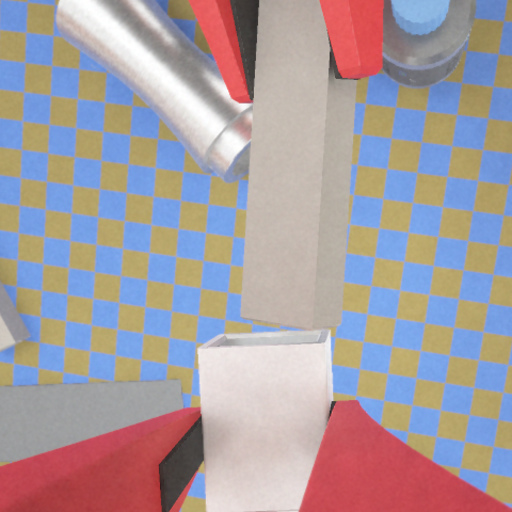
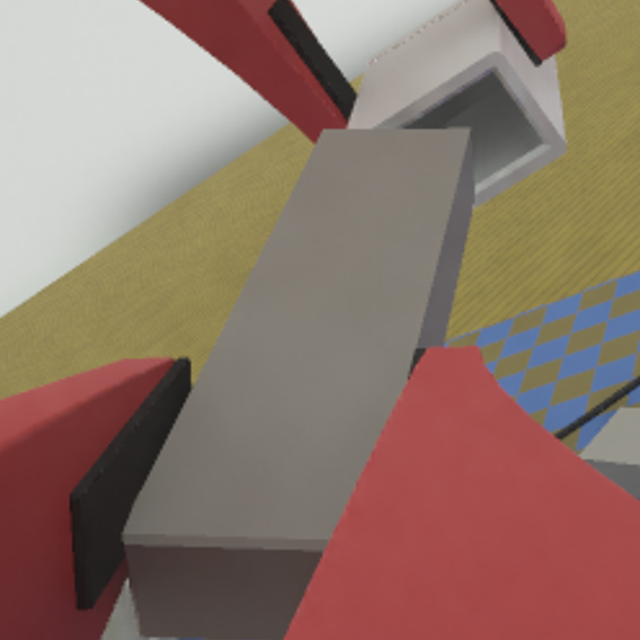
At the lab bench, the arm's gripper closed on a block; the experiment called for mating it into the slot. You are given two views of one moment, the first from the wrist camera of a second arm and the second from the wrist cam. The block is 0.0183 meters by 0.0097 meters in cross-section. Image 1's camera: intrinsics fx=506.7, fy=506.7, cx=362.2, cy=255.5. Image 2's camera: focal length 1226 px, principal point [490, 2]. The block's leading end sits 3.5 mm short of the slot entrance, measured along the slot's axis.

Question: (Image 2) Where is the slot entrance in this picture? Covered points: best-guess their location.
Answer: [452, 150]
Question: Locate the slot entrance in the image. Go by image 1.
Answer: [268, 338]
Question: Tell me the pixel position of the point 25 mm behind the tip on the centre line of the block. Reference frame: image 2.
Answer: [361, 272]
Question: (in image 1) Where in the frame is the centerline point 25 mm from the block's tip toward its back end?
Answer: [298, 199]
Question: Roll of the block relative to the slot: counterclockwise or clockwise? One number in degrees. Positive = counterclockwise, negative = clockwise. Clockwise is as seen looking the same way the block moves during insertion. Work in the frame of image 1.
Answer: -31
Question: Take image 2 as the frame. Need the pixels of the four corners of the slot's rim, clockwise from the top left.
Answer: [361, 156], [493, 73], [544, 145], [413, 225]
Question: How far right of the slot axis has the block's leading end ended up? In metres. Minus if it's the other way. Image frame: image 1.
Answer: 0.0046
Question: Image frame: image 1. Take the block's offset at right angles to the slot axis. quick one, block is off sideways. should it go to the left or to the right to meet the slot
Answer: to the left
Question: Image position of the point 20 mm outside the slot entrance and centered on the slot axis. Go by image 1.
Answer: [263, 242]
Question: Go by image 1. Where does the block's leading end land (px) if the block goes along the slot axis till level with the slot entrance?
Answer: [291, 340]
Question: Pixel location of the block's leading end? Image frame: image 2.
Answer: [400, 162]
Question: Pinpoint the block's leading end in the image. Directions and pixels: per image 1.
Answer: [290, 322]
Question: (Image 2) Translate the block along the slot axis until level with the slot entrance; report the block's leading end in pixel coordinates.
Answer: [402, 150]
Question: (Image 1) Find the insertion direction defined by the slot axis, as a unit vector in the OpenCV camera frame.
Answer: [0.05, 1.00, 0.02]
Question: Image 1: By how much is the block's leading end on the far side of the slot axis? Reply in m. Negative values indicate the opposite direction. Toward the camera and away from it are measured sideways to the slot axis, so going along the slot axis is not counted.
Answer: -0.0044
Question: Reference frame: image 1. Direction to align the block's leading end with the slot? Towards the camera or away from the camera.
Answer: away
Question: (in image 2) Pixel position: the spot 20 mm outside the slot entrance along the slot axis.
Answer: [445, 222]
